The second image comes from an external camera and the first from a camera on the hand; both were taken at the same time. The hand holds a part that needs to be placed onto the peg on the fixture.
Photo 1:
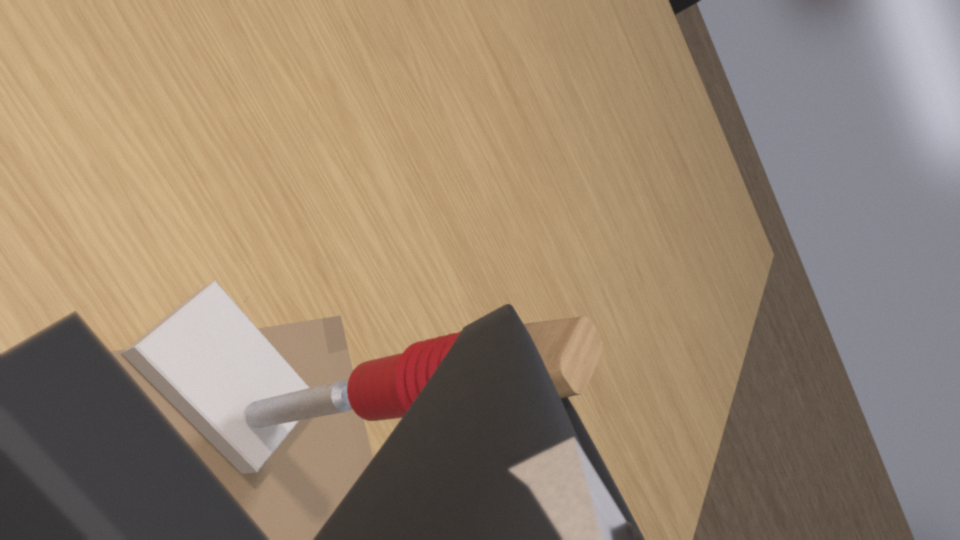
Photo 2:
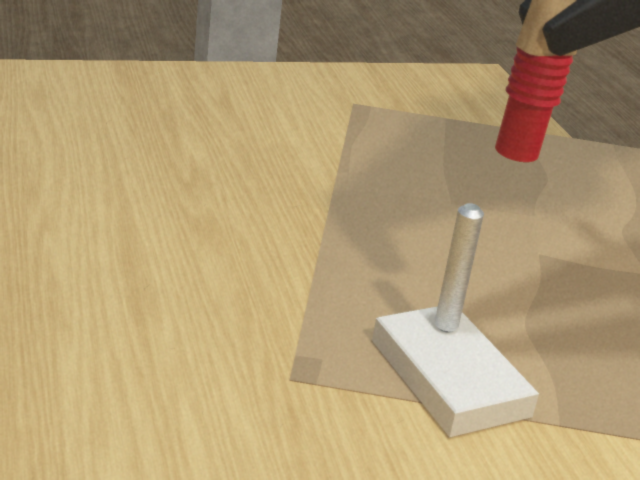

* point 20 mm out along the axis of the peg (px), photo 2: [482, 158]
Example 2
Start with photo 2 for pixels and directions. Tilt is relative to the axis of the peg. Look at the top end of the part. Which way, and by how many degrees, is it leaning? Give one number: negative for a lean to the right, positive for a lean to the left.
-3°
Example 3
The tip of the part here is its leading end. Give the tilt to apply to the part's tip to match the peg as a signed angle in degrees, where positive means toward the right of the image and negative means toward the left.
+3°
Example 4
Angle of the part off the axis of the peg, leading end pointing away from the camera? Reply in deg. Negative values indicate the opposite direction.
-1
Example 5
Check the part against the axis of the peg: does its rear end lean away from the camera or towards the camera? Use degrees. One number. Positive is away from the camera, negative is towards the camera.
+1
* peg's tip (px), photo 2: [472, 207]
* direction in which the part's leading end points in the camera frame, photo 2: [-0.16, 0.86, 0.49]
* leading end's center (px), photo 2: [516, 152]
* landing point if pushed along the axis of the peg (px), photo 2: [502, 212]
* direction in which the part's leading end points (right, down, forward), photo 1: [-0.72, 0.23, 0.66]
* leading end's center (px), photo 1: [371, 390]
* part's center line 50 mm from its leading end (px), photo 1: [517, 365]
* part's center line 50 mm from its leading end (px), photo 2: [555, 17]
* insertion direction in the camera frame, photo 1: [-0.74, 0.25, 0.62]
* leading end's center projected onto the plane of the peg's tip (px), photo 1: [317, 402]
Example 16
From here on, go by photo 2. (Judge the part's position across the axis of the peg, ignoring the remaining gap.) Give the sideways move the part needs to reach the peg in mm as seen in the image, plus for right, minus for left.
-11 mm
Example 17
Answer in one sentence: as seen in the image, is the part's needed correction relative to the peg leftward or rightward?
Its needed correction is leftward.
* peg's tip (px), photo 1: [348, 394]
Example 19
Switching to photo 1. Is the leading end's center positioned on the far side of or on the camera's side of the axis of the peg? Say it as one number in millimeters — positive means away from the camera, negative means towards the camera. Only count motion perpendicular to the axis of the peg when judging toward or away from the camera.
-11
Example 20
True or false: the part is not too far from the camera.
True
